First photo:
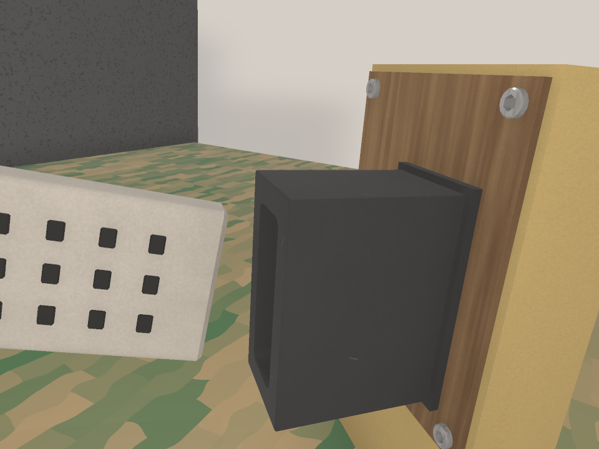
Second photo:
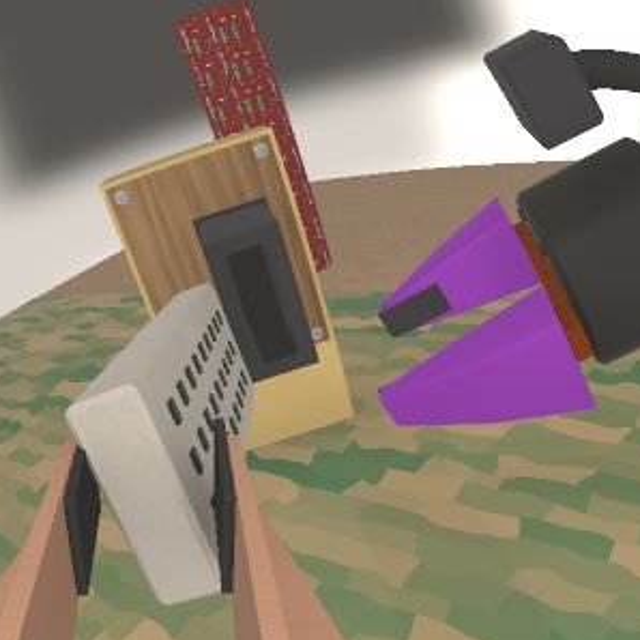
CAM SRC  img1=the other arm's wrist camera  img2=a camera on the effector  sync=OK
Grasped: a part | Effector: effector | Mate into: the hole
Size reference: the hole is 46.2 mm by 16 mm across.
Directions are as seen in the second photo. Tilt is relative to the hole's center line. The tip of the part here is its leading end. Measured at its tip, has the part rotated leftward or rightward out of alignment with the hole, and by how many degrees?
Rightward, 7°
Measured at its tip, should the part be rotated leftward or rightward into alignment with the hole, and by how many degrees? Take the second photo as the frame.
Leftward, 7°
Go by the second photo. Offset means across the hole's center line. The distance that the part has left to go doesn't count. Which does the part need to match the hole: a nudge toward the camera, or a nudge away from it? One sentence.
It needs a nudge toward the camera.
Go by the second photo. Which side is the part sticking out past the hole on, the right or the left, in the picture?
left
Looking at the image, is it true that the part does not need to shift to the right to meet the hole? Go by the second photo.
No
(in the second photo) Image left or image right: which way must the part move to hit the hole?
Image right
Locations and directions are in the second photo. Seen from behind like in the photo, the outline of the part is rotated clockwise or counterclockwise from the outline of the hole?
counterclockwise
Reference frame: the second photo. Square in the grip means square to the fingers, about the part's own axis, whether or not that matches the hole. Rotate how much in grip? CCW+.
-22°
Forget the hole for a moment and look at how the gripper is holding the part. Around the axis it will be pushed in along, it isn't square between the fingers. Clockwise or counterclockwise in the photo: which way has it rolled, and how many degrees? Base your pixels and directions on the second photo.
counterclockwise, 22 degrees
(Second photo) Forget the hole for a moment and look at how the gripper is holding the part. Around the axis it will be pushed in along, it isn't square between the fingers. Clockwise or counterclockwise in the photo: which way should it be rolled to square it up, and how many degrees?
clockwise, 22 degrees
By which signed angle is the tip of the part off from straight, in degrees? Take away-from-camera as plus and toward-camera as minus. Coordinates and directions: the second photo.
+10°
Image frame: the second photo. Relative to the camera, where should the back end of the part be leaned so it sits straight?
Away from the camera
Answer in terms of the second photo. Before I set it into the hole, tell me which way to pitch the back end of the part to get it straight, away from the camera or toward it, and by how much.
Away from the camera by 10°
